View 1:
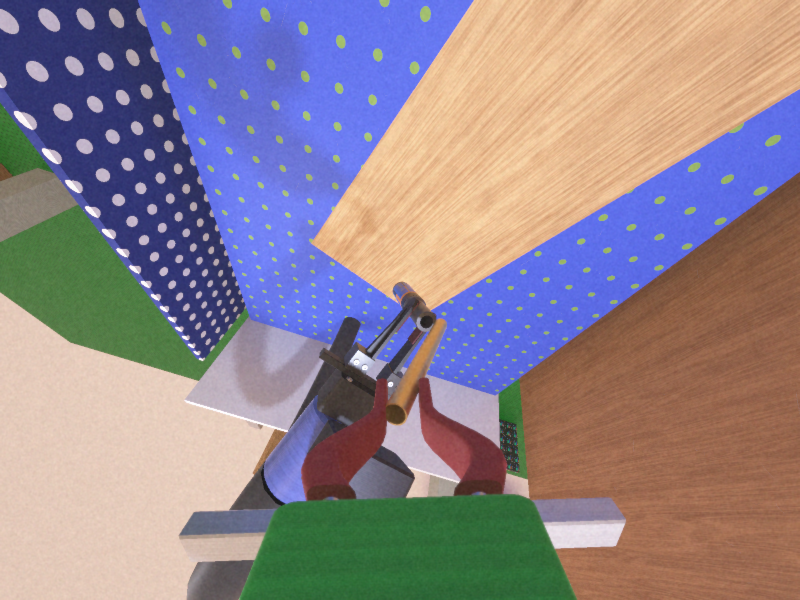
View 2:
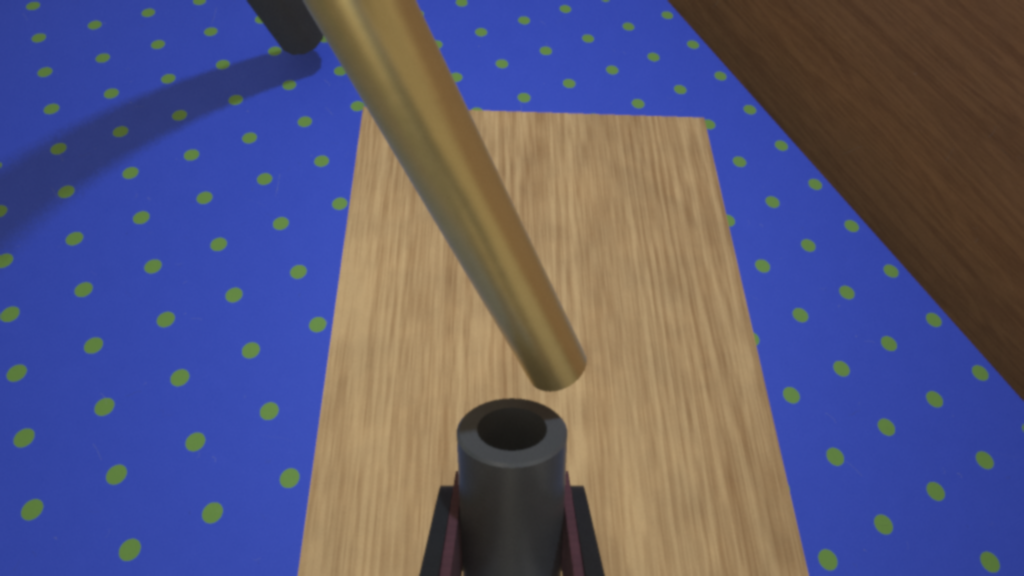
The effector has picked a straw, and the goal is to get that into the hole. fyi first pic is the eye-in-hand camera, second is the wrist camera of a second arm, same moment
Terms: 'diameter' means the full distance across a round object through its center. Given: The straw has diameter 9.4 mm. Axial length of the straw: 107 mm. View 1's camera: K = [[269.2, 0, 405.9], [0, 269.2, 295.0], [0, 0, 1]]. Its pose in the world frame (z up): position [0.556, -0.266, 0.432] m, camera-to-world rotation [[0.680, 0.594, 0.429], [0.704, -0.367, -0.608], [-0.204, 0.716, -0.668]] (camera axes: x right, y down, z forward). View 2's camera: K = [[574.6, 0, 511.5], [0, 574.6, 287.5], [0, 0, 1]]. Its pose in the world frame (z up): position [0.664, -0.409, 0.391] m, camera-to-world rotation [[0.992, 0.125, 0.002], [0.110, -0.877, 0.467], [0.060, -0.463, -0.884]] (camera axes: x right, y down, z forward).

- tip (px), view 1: x=440, y=324
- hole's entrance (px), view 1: x=426, y=321
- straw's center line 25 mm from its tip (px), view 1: x=434, y=336
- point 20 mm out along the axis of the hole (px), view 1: x=434, y=331
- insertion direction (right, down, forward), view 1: [-0.20, -0.25, 0.95]
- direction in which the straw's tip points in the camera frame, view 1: [0.28, -0.21, 0.94]
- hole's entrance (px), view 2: x=511, y=428
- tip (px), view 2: x=557, y=366
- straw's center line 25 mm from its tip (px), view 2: x=490, y=243
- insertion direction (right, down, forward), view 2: [0.00, 0.92, 0.39]
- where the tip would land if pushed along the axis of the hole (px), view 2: x=555, y=405
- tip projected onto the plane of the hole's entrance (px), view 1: x=437, y=321
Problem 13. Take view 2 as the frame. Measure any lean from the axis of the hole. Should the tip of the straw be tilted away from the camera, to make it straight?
No
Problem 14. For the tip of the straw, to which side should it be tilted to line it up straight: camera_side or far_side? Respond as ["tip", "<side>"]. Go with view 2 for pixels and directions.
["tip", "camera_side"]
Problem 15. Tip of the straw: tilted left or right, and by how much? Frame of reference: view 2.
Right by 22°
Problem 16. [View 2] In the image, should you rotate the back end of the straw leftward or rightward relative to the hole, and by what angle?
Rightward, 22°
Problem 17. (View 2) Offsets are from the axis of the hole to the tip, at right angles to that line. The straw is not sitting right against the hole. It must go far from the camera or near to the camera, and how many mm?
Near to the camera, by 6 mm.
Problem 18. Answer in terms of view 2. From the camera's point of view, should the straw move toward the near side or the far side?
Toward the near side.
